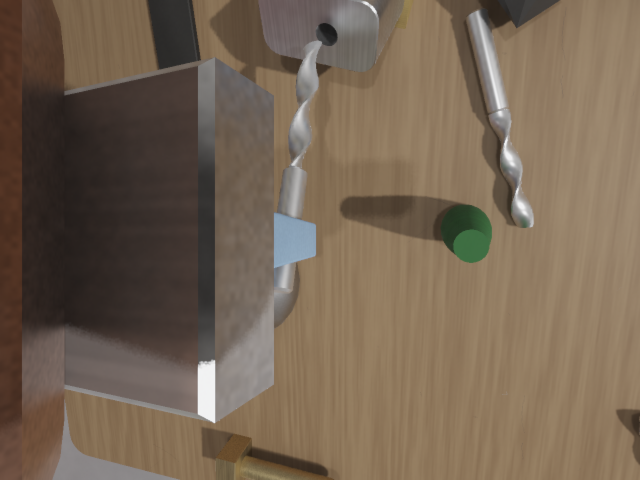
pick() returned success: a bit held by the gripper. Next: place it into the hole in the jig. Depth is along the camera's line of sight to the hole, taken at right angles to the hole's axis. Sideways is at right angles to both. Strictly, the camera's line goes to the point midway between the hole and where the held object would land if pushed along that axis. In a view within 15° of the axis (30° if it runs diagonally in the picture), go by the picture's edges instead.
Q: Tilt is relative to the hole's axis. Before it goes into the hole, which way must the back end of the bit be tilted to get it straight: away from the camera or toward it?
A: The back end must be tilted 6° toward the camera.
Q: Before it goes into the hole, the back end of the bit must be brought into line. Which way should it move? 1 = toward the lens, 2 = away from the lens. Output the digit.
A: 1
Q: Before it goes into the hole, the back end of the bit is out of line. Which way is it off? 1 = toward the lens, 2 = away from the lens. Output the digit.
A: 2
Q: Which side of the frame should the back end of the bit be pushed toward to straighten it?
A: Left
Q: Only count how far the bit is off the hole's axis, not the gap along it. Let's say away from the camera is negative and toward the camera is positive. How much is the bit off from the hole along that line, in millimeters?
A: -2.3 mm
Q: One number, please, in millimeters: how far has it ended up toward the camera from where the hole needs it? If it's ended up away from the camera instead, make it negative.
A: -2.3 mm
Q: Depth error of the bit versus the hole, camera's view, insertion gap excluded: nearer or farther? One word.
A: farther
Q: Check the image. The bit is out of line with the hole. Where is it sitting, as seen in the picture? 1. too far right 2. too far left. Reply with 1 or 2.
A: 2
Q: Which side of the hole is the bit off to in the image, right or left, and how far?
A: Left, 2.1 mm
